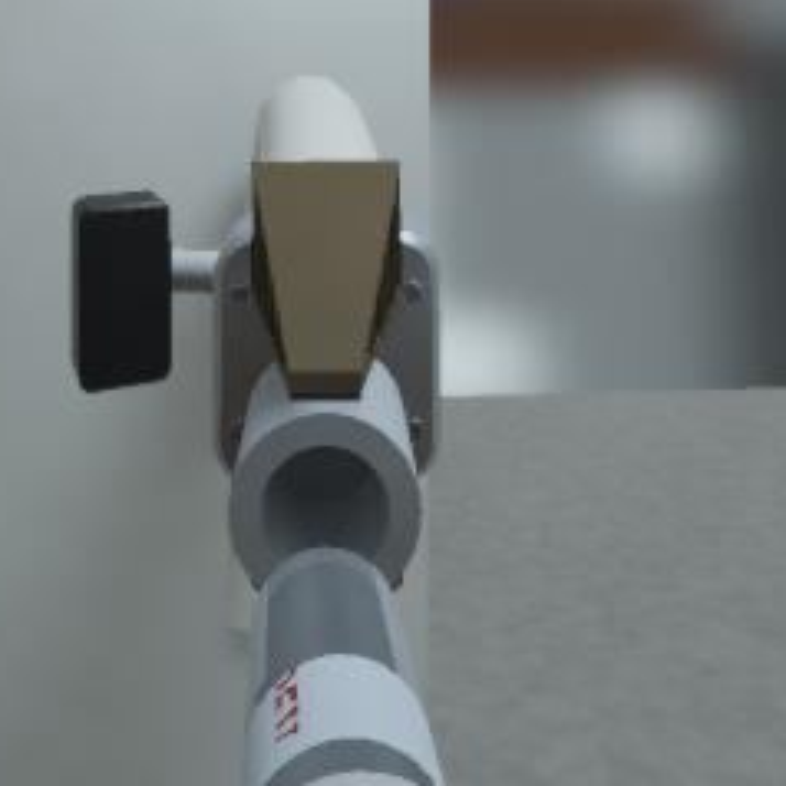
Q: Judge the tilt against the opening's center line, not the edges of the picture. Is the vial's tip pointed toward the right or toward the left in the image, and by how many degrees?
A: Toward the left, 3°
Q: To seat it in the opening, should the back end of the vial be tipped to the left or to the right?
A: left
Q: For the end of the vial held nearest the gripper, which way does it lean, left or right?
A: right
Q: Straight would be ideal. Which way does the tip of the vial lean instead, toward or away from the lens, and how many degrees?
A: Away from the lens, 8°
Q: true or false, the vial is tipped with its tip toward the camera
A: false
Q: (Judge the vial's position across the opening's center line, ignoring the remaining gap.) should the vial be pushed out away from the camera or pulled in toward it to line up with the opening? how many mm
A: pulled in toward the camera, 2.1 mm
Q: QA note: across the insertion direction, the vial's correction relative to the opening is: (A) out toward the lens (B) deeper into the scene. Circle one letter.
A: A
